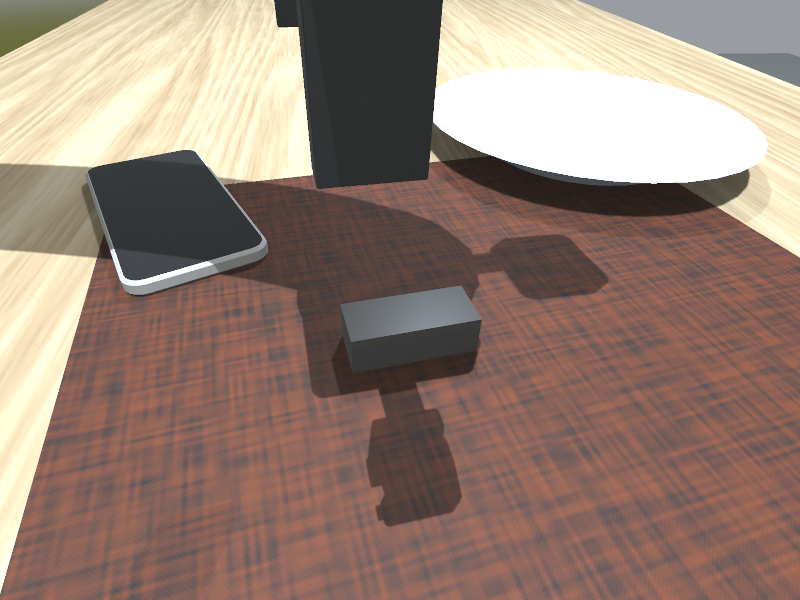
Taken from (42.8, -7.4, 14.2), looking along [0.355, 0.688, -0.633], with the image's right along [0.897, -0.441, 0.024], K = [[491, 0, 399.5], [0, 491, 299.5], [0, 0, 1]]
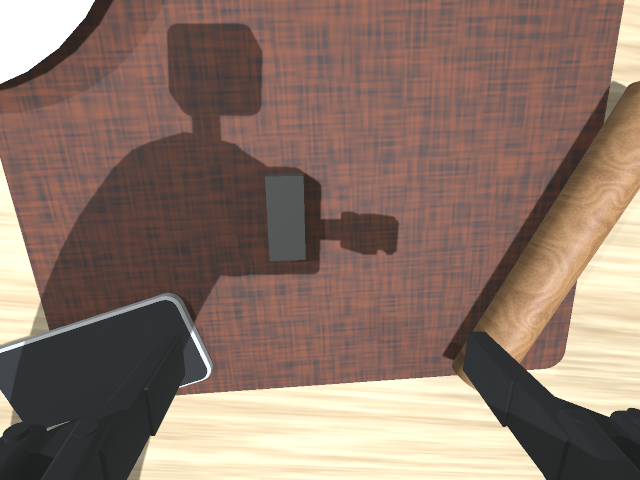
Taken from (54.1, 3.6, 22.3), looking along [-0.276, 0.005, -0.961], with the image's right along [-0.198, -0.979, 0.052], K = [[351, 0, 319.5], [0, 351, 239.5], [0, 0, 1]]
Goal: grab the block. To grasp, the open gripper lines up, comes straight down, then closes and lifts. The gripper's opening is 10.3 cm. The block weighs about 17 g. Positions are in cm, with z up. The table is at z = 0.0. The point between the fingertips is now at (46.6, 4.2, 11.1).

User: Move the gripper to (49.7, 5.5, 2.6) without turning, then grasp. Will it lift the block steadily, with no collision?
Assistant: No

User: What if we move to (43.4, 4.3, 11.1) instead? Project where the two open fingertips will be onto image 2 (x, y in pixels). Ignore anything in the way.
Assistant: (206, 426) and (469, 420)

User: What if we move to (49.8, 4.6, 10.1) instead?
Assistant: (155, 264) and (438, 264)
